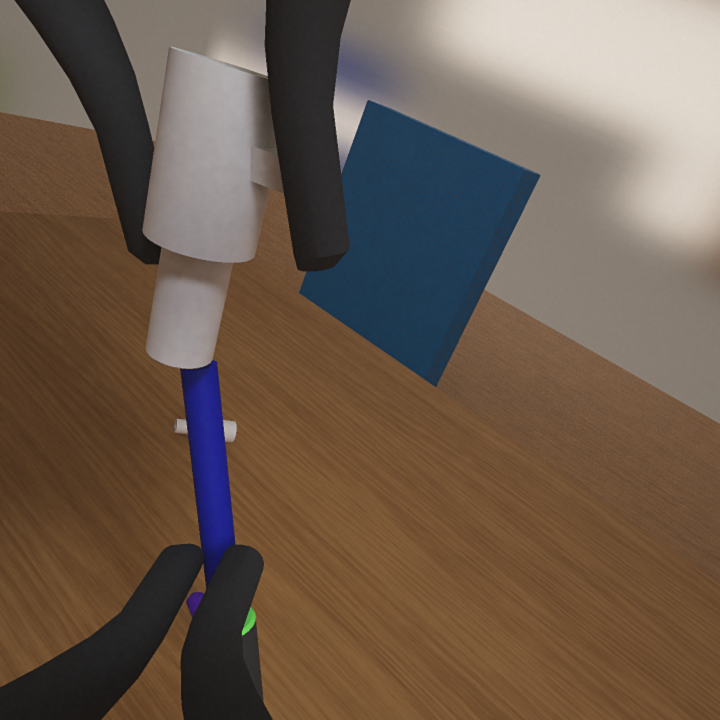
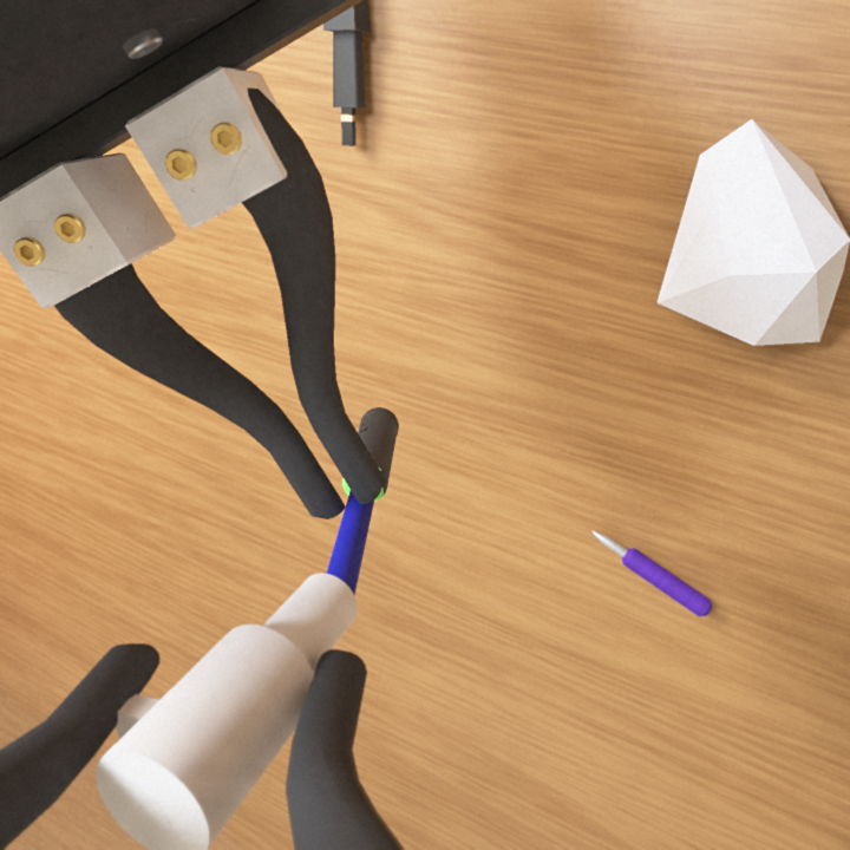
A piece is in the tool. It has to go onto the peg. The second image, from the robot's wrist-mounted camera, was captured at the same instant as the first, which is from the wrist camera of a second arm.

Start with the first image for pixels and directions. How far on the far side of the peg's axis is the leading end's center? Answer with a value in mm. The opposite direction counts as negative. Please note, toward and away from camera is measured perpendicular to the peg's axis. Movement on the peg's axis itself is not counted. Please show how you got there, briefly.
The first image: leading end at (179, 353), peg at (198, 364)
The second image: leading end at (330, 599), peg at (334, 608)
Let g be the gap along the axis, d the offset away from the first image's camera, and s the offset to the right in the first image
s ≈ -2.6 mm
In the first image it looks 1.9 mm out along the axis: 0.96 g + 0.26 d = 1.9
In the second image it looks -0.9 mm across the axis (right is positive): 0.86 d - 0.51 s = -0.9
Solving: g = 2.7 mm, d = -2.6 mm
Answer: -2.6

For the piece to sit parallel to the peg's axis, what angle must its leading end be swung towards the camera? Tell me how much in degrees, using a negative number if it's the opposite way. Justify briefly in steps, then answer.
If it were straight, the piece would be seen about 76° from end-on
It's seen about 63° from end-on
Its rear end leans 76 - 63 = 13° nearer to the camera, so its leading end points further from the camera
Answer: 13

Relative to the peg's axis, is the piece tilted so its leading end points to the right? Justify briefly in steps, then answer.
Leading end at (179, 353)
30 mm back along its center line: (218, 147)
If it were straight, that would be at (153, 137)
The difference has a component of 61.4 px to the right
At about 7.94 px/mm, that's 61.4 / 7.94 = 7.7 mm
Its rear end leans asin(7.7 / 30) = 15° that way, so its leading end points to the left
Answer: no
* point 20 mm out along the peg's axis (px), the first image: (184, 231)
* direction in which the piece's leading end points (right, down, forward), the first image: [-0.28, 0.87, 0.40]
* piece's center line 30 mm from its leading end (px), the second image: (208, 741)
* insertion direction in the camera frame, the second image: [0.03, -0.35, 0.93]
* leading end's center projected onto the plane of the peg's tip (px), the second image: (333, 589)
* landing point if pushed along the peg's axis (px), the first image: (181, 371)
